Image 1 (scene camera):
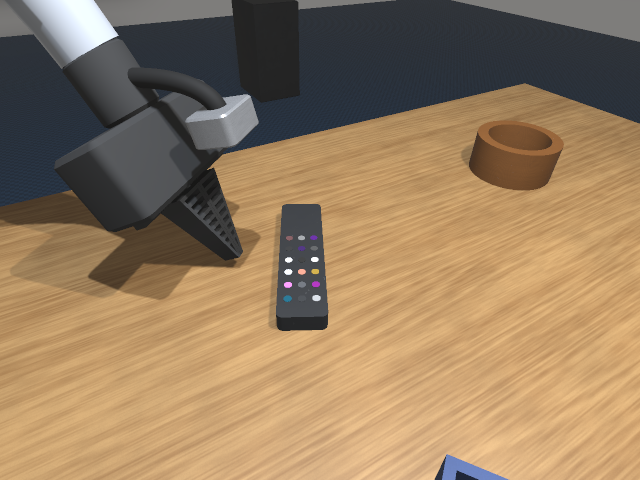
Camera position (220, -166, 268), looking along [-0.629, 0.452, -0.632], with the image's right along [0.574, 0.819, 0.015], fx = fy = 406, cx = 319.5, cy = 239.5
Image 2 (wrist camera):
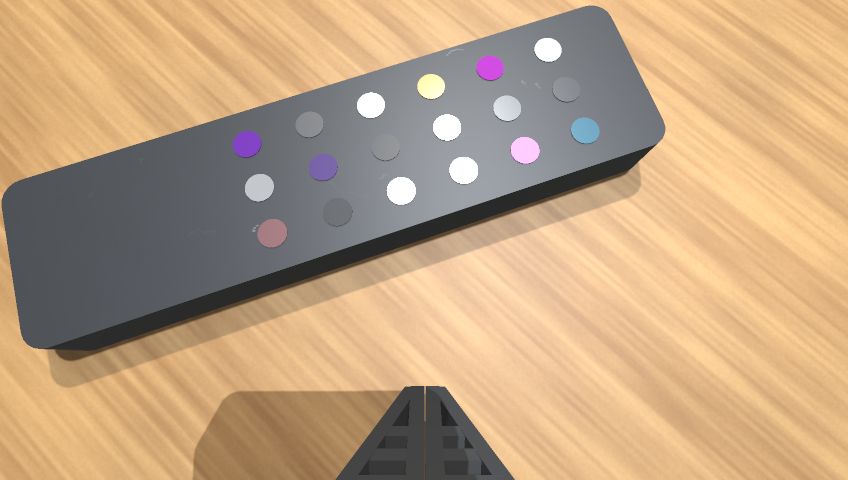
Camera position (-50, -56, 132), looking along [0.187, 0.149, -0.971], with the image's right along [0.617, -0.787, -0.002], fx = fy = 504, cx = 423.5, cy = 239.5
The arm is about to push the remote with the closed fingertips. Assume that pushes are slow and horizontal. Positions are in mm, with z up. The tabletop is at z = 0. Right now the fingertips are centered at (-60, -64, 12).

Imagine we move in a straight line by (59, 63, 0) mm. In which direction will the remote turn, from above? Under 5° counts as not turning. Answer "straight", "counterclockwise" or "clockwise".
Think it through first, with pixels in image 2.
The push goes from (425, 421) to (375, 80).
In image 2, it goes mostly up.
The center of mass is at (344, 175). Projected to the push's height, it's at (342, 169).
The push's line passes right of the center of mass.
Pushing up, right of the center of mass, turns it counterclockwise.
Answer: counterclockwise
